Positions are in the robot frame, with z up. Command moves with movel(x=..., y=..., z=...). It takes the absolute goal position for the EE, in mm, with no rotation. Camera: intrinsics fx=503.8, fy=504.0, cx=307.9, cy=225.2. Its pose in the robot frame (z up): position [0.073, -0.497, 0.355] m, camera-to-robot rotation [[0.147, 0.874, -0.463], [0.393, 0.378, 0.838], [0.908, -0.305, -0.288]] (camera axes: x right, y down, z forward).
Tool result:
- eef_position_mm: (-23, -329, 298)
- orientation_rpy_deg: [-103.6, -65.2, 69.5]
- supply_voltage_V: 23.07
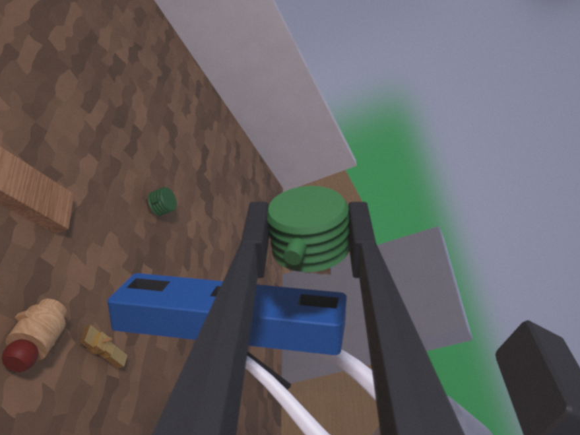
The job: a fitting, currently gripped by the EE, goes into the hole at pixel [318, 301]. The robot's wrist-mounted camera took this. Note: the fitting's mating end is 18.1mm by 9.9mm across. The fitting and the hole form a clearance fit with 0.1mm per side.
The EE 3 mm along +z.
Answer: movel(x=-23, y=-329, z=301)
